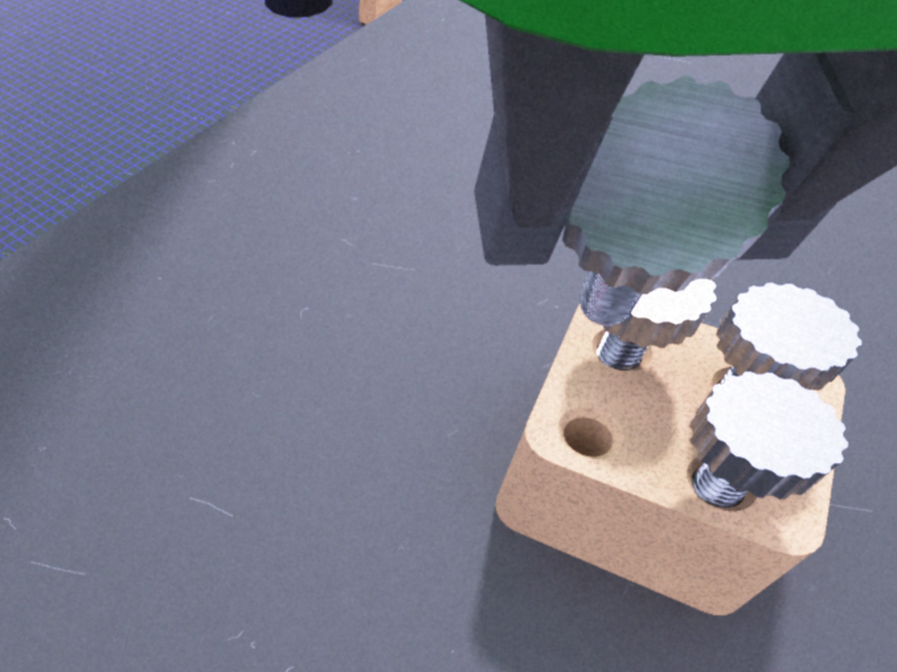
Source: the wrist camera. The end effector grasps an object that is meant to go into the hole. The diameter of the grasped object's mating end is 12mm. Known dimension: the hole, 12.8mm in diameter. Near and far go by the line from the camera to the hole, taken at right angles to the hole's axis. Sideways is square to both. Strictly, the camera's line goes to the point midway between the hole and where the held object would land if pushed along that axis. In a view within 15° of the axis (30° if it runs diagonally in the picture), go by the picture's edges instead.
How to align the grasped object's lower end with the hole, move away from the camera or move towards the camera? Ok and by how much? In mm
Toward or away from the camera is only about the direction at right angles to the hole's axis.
towards, 4.0 mm
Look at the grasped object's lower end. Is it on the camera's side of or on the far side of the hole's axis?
far side
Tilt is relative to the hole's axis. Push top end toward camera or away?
away
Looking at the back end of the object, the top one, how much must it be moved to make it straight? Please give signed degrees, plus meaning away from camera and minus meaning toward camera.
+32°
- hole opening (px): (590, 432)
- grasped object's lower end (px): (607, 300)
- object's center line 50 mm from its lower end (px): (651, 213)
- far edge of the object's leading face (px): (619, 277)
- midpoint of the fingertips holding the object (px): (626, 222)
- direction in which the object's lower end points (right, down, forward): [0.28, 0.09, 0.96]
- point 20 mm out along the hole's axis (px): (616, 385)
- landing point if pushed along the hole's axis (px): (558, 406)
